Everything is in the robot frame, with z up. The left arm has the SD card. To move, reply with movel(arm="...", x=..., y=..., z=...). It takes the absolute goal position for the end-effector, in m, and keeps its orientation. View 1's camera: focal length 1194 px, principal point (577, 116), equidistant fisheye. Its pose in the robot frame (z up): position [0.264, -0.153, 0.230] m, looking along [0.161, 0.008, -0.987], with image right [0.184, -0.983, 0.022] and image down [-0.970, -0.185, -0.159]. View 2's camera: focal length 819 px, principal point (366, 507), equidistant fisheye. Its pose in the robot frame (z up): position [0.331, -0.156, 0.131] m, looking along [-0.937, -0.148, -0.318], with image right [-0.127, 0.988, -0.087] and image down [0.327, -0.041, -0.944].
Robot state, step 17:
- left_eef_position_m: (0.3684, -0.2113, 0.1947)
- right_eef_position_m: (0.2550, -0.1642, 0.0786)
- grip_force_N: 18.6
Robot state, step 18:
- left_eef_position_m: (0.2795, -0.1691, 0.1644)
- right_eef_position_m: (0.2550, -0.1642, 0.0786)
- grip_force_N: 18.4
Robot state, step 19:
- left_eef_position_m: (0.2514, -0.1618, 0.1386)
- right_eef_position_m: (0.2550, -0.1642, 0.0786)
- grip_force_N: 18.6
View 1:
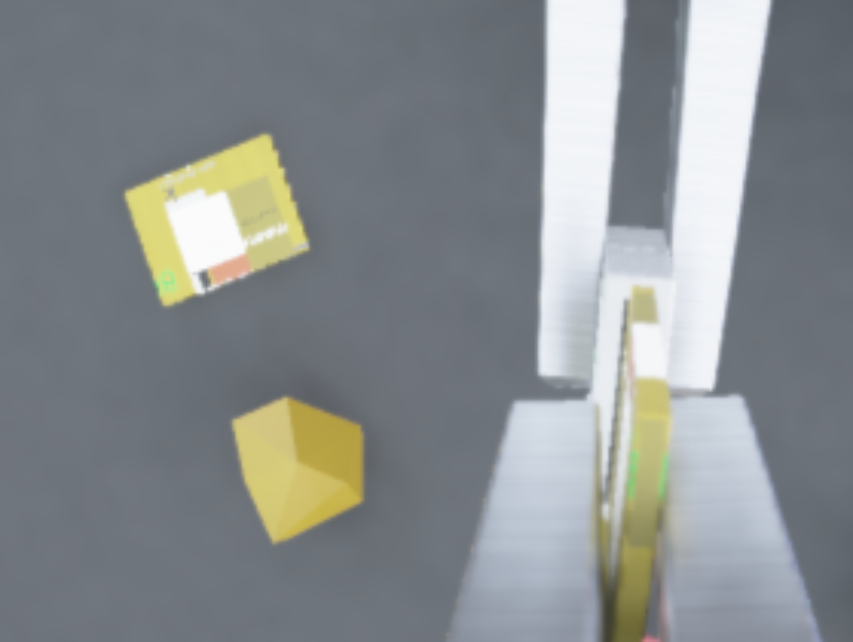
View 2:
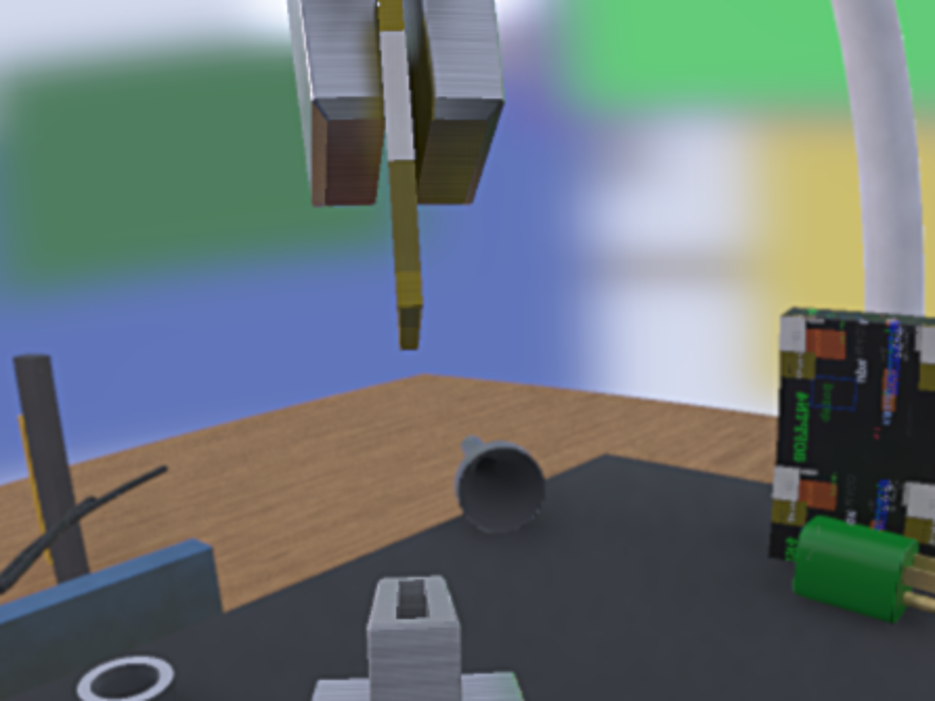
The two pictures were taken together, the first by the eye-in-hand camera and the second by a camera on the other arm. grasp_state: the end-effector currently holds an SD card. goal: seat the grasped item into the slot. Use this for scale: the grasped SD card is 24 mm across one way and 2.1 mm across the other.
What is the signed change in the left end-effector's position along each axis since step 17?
(-0.1170, 0.0495, -0.0561)
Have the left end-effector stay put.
movel(arm="left", x=0.2514, y=-0.1618, z=0.1386)
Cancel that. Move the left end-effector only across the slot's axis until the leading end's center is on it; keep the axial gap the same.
movel(arm="left", x=0.2431, y=-0.1636, z=0.1362)
